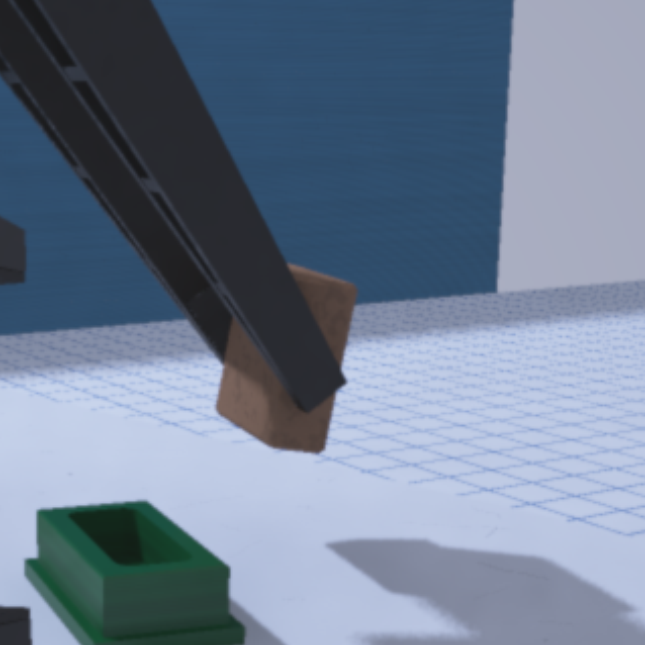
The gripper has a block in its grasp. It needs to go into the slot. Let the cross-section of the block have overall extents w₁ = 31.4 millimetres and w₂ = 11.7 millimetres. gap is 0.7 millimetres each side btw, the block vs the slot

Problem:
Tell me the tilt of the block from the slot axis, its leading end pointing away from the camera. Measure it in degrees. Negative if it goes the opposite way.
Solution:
-3
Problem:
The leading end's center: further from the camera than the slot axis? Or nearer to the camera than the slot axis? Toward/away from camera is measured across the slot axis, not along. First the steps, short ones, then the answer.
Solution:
Leading end at [266, 433], slot at [127, 535]
Gap along the axis ≈ 9.8 mm
Pushed straight in, it lands at [265, 482]
Its miss has a component of 54.4 px further from the camera
Scale that way ≈ 1.51 px/mm
Offset = 54.4 / 1.51 = 36.0 mm
Final answer: Further
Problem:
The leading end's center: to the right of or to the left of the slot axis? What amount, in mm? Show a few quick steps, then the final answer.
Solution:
Leading end at [266, 433], slot at [127, 535]
Gap along the axis ≈ 9.8 mm
Pushed straight in, it lands at [265, 482]
Its miss has a component of 137.1 px to the right
Scale that way ≈ 5.52 px/mm
Offset = 137.1 / 5.52 = 24.8 mm
Final answer: Right, 24.8 mm
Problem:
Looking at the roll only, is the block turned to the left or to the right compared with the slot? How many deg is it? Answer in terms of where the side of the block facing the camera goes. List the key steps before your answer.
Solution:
Across its leading end, its midline runs from [242, 430] to [290, 436]
Matched to the slot, that would run from [243, 430] to [290, 435]
So it's rolled about 2° to the left
Final answer: Left, 2 degrees
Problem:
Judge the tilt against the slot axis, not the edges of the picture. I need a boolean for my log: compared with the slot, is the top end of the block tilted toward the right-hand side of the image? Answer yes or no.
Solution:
yes
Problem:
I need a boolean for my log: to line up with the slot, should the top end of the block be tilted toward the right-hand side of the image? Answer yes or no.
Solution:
no
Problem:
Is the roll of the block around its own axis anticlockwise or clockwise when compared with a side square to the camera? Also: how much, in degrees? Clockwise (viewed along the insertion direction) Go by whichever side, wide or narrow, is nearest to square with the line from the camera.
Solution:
Anticlockwise, 24 degrees
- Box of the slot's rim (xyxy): [63, 506, 197, 567]
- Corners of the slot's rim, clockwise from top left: [63, 512], [133, 506], [197, 559], [119, 567]
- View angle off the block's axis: 80 degrees
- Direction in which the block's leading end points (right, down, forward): [-0.17, 0.97, 0.18]
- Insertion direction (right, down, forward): [0.00, 0.97, 0.22]
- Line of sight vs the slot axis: 73 degrees
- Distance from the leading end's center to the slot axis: 43.8 mm
